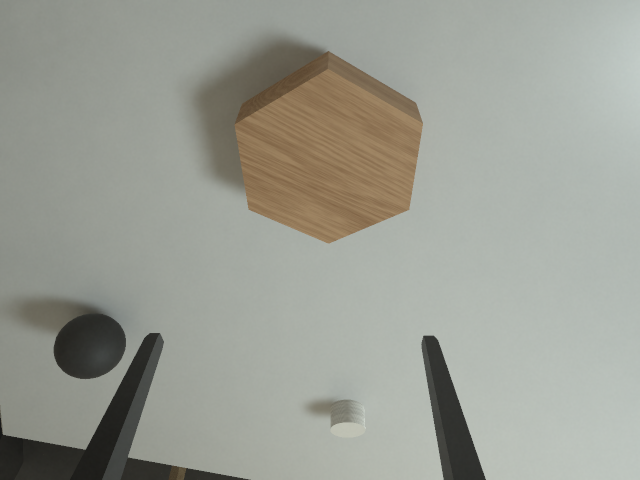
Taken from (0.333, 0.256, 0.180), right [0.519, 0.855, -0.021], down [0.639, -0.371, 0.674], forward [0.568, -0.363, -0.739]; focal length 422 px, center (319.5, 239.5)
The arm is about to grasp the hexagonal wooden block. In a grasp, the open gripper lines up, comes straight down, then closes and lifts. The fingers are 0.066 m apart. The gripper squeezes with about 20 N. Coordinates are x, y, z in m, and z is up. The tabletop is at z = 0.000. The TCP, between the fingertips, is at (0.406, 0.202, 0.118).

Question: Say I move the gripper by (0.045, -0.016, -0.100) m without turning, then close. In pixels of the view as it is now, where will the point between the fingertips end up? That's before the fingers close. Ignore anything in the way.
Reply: (328, 224)

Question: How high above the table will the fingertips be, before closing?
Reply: 0.018 m

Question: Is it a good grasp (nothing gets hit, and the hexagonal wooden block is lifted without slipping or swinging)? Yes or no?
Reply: No

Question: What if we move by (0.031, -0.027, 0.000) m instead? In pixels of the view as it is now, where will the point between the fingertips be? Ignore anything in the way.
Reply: (275, 411)

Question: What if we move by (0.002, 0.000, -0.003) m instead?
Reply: (297, 333)

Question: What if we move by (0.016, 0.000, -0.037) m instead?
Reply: (325, 270)

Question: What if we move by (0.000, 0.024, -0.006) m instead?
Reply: (374, 289)

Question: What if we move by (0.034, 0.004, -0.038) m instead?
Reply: (361, 293)

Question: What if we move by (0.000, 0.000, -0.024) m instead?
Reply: (297, 269)

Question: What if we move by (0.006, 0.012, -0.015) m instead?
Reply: (344, 291)
